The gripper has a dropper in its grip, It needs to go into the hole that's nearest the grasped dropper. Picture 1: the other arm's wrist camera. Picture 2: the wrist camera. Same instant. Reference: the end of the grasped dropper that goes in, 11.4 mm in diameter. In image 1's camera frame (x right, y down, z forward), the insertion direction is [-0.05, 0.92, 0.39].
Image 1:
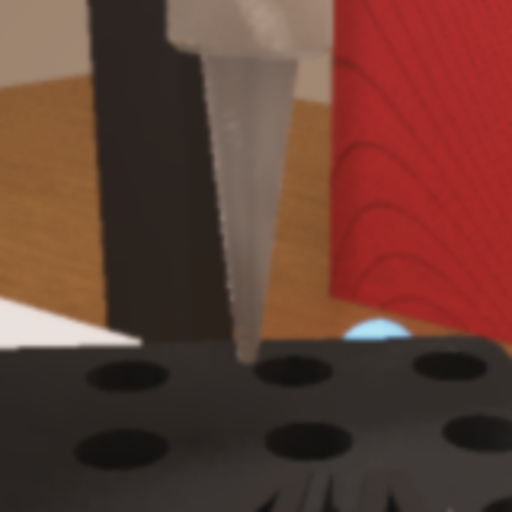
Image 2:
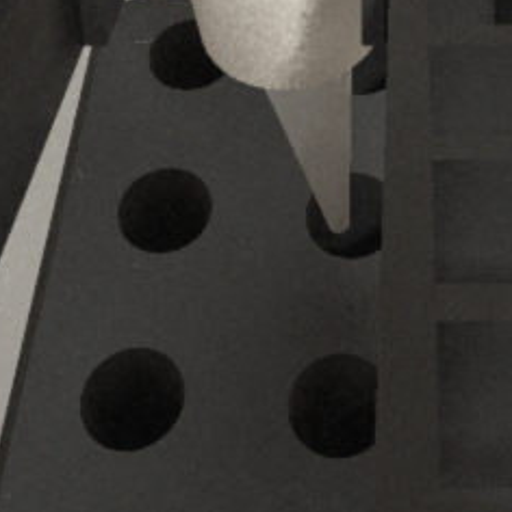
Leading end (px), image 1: (247, 360)
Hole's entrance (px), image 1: (308, 440)
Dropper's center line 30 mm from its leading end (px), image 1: (250, 118)
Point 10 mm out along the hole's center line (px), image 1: (309, 370)
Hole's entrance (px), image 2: (352, 214)
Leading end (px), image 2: (339, 224)
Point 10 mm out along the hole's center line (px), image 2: (350, 171)
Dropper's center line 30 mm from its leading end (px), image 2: (305, 64)
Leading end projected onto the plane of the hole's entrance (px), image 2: (342, 272)
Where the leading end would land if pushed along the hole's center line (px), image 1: (248, 440)
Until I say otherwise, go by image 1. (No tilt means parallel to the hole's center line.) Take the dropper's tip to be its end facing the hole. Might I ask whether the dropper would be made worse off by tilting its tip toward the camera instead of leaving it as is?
Yes
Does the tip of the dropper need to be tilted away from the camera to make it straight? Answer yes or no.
yes
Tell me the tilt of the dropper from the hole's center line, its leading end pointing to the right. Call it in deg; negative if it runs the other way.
-1
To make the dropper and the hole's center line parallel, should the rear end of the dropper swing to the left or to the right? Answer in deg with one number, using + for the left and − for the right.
+1
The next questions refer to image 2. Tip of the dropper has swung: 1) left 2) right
2
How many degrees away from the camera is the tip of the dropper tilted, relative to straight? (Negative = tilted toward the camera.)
-2°
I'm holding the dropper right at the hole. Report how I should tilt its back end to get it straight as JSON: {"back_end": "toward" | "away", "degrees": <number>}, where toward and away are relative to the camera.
{"back_end": "toward", "degrees": 2}
